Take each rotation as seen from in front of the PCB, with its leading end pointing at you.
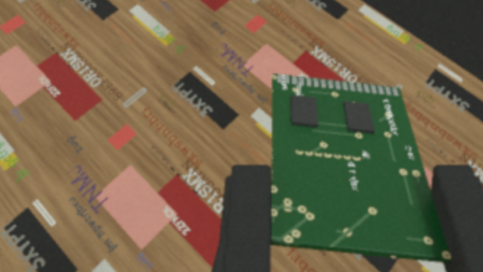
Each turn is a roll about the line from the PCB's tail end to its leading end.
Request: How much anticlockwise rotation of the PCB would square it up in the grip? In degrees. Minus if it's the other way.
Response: -8
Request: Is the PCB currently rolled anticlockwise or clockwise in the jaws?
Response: anticlockwise
